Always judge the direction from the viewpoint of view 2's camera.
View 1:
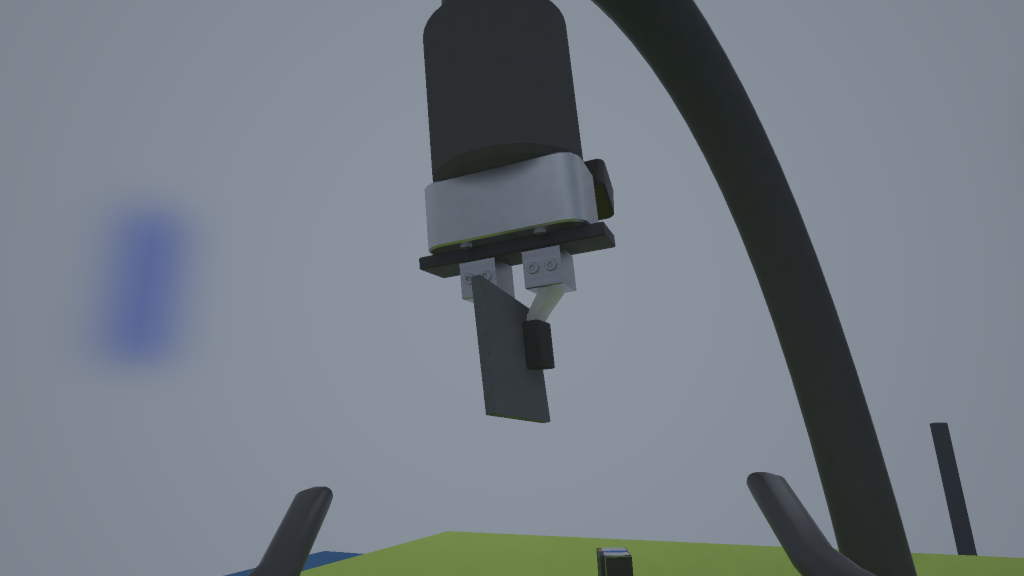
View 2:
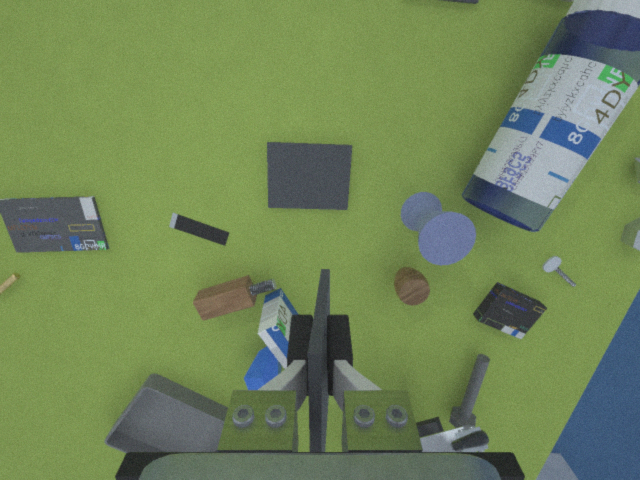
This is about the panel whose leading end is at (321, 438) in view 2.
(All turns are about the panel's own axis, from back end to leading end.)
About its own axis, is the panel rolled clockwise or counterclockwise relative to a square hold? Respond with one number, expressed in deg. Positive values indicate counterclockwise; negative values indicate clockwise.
-4
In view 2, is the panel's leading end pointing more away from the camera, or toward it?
away
